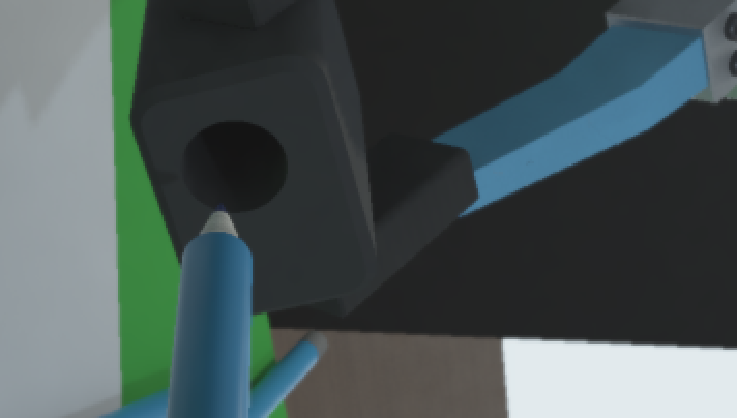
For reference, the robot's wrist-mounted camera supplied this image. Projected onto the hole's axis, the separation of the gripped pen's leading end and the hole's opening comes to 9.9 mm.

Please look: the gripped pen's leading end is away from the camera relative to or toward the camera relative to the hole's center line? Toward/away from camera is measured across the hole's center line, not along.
Away
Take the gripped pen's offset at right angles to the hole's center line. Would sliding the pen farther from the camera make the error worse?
Yes
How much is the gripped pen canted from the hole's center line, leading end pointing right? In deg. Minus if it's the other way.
1
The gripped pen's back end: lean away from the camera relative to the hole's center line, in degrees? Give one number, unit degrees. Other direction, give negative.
-3
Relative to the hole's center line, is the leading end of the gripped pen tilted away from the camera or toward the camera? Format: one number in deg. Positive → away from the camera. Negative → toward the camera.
3
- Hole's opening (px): (234, 167)
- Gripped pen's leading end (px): (220, 206)
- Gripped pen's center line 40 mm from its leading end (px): (210, 366)
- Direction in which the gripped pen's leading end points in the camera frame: [0.07, -0.48, 0.87]
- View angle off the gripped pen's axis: 28 degrees
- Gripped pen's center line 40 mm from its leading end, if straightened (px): (213, 383)
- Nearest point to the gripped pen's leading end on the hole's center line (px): (233, 203)
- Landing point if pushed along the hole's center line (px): (222, 171)
